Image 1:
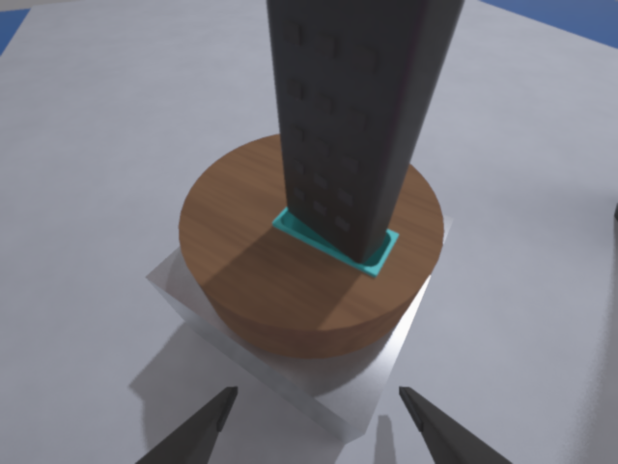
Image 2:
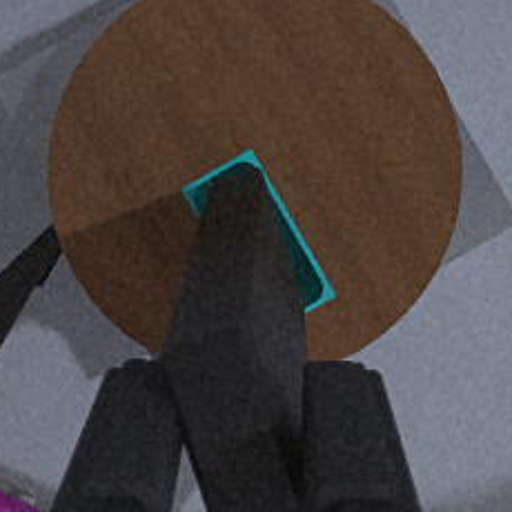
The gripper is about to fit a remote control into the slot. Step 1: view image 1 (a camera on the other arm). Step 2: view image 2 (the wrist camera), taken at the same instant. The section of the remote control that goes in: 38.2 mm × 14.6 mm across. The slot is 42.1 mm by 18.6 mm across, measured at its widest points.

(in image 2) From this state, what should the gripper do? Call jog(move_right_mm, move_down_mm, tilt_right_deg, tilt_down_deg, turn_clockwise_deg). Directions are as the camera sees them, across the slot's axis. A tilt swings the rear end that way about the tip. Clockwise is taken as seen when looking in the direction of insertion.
jog(0.5, 0.6, 1, -1, -12)

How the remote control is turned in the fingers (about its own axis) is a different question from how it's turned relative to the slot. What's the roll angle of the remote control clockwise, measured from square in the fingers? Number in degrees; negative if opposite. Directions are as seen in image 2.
-19

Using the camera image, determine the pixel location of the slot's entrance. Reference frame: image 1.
(334, 228)

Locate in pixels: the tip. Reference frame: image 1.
(332, 227)

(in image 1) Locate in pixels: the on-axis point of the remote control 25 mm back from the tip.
(336, 178)

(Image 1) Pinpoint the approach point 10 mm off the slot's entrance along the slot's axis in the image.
(336, 210)

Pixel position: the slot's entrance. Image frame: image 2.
(258, 242)

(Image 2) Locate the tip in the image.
(256, 241)

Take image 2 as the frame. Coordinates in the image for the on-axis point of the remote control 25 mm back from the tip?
(254, 270)

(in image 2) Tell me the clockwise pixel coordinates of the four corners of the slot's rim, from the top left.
(187, 191), (249, 155), (329, 294), (268, 329)

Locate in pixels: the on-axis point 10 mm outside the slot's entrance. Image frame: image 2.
(258, 253)

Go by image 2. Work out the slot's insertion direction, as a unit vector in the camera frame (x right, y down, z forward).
[-0.03, -0.01, 1.00]

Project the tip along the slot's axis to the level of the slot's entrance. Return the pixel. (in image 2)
(256, 240)

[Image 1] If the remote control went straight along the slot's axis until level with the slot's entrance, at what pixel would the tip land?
(332, 227)
